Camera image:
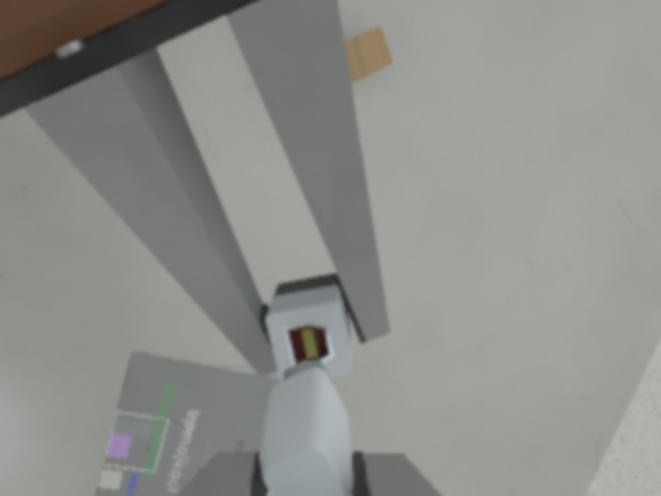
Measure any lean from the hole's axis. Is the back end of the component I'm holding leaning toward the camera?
Yes.
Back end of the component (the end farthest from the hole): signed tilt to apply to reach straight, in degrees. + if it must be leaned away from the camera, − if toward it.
2°
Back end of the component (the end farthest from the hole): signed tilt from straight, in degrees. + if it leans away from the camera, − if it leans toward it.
-2°
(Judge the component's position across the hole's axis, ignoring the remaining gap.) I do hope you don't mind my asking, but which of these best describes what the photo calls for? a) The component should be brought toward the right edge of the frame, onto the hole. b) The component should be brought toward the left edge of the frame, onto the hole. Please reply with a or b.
b
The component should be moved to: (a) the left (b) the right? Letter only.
a
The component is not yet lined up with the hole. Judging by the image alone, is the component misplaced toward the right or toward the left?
Toward the right
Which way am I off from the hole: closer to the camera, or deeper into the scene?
Deeper into the scene.
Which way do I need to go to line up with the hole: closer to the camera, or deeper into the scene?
Closer to the camera.
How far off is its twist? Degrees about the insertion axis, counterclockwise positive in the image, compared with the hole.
+15
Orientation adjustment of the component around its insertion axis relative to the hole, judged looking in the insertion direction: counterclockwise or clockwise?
clockwise
